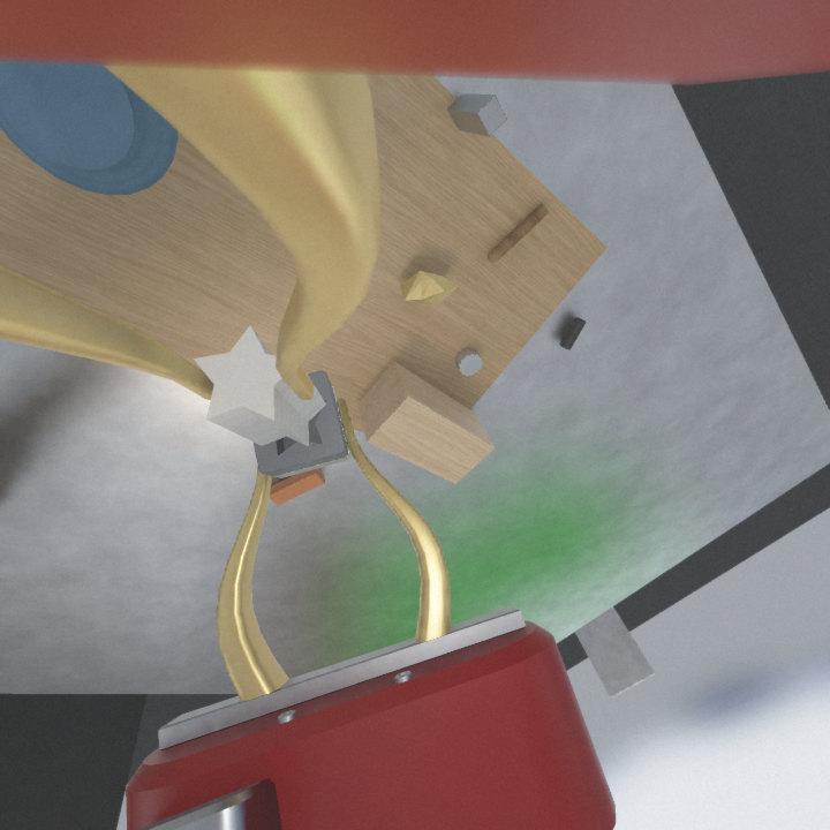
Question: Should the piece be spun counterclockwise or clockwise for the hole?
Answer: Counterclockwise
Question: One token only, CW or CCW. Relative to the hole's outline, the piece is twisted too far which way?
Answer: CW
